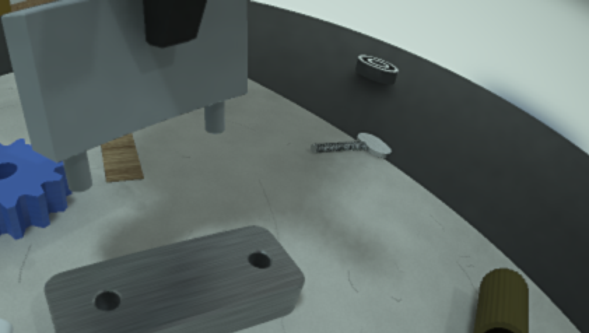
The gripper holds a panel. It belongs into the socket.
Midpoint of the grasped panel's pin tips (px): (154, 155)
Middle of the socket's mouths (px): (188, 277)
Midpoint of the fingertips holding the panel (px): (144, 37)

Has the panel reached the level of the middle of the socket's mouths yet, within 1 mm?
No
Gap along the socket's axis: 27.3 mm
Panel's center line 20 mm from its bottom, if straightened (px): (155, 88)
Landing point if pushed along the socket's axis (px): (153, 230)

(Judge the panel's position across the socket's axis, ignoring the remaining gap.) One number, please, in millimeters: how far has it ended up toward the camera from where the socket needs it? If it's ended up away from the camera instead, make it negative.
-19.8 mm

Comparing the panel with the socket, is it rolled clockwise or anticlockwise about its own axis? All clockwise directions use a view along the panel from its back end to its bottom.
Anticlockwise

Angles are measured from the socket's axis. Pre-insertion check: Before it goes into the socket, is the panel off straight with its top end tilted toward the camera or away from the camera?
Its top end is tilted 5° away from the camera.

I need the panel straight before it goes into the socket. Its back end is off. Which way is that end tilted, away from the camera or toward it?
Away from the camera.

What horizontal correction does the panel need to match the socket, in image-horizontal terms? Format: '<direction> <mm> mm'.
right 10.9 mm

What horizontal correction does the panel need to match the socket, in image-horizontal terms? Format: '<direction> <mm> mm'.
right 10.9 mm

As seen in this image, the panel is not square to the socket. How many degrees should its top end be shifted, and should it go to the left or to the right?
6 degrees, to the right

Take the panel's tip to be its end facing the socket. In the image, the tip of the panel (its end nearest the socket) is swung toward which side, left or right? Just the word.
right
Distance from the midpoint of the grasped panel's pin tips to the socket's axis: 22.6 mm
